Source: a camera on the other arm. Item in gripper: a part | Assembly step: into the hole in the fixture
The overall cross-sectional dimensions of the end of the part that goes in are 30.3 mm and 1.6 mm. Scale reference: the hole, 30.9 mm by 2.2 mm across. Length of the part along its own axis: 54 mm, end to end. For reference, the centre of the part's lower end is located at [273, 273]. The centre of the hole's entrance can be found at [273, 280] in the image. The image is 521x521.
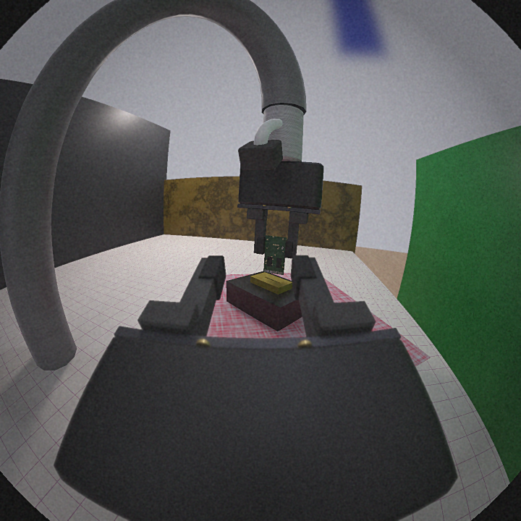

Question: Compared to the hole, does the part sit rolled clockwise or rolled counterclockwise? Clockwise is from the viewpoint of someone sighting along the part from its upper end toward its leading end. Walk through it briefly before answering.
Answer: Across its leading end, its midline runs from [263, 271] to [283, 275]
Matched to the hole, that would run from [265, 270] to [281, 276]
So it's rolled about 27° counterclockwise
Answer: counterclockwise
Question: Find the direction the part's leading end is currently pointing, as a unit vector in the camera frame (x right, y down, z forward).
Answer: [-0.06, 0.96, 0.27]
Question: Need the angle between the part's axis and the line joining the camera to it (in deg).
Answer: 71°
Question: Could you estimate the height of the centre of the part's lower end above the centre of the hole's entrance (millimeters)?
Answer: 10.4 mm
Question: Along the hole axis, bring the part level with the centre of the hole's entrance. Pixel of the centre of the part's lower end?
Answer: [272, 280]
